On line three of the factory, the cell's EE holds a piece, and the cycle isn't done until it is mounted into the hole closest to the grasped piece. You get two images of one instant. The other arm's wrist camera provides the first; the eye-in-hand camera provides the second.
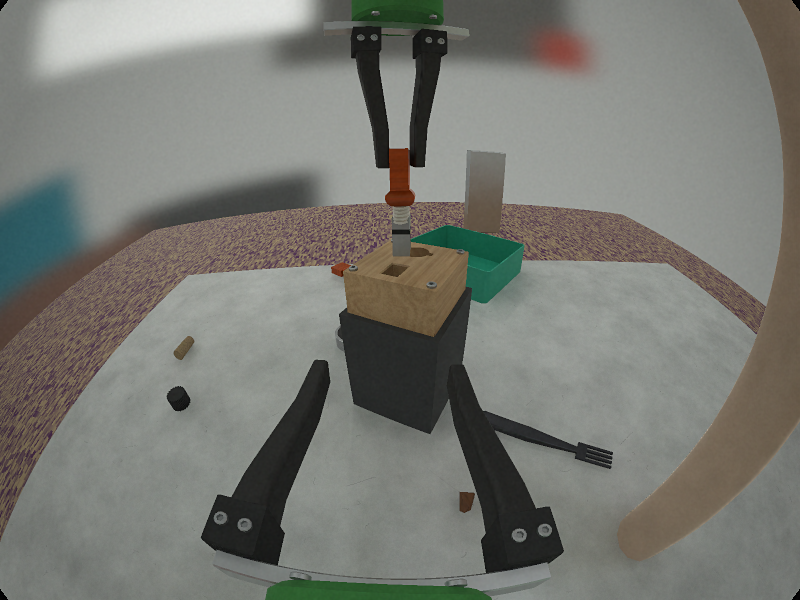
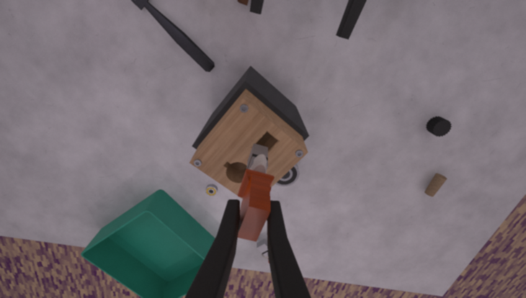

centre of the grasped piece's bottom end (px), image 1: [402, 253]
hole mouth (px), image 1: [394, 269]
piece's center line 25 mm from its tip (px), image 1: [401, 218]
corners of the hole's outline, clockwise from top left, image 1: [380, 272], [393, 263], [408, 266], [396, 276]
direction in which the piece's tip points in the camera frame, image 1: [0.02, 0.91, 0.42]
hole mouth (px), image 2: [265, 144]
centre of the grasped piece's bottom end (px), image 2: [257, 153]
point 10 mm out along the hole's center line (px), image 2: [265, 149]
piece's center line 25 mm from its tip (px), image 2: [256, 172]
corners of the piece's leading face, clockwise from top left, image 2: [253, 143], [267, 147], [261, 163], [248, 159]
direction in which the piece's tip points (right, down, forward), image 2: [0.02, -0.53, 0.85]
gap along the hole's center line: 10 mm
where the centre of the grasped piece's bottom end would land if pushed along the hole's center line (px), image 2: [257, 148]
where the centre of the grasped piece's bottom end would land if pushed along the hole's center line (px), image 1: [402, 266]

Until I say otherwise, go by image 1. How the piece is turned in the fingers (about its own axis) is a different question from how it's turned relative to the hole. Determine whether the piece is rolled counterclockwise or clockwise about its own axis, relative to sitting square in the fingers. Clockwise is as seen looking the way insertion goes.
clockwise

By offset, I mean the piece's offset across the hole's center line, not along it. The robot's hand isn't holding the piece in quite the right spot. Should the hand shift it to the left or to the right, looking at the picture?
It should shift it to the left.

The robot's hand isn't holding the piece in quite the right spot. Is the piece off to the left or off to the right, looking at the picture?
It's off to the right.

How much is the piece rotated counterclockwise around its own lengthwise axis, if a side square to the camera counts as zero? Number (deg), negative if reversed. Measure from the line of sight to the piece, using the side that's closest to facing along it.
-4

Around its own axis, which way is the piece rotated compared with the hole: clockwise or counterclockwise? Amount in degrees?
23° counterclockwise

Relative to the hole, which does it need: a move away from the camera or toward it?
toward

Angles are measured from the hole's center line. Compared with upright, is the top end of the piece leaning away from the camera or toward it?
away

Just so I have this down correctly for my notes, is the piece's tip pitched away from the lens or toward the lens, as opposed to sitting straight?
Toward

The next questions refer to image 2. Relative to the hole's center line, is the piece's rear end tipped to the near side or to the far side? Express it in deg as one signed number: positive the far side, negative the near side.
6
